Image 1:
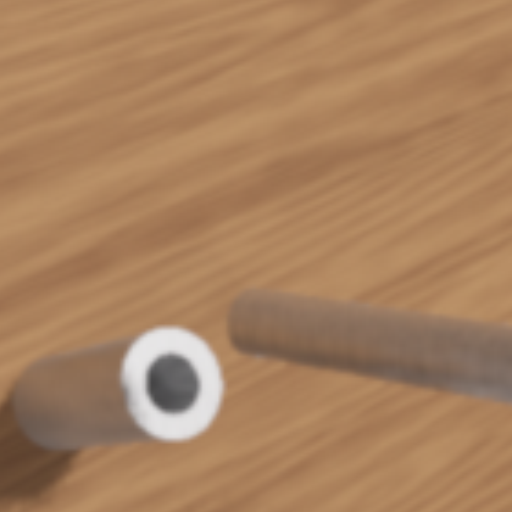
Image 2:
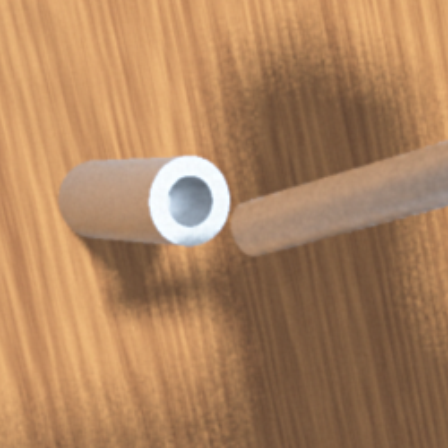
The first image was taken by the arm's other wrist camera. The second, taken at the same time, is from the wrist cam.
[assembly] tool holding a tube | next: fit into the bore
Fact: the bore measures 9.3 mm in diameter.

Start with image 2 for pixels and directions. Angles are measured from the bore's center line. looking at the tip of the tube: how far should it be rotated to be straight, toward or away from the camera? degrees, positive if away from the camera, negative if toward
+15.0°

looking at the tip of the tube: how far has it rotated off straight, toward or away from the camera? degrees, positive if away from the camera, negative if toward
-15.0°

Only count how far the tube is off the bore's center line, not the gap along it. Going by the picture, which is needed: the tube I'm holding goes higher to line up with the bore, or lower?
higher

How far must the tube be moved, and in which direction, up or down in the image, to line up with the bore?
4 mm up

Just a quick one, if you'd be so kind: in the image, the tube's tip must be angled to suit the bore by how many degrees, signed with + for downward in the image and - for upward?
-13.8°

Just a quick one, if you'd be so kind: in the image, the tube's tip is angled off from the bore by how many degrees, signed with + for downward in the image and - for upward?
+13.8°

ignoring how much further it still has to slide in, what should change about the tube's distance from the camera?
make it farther
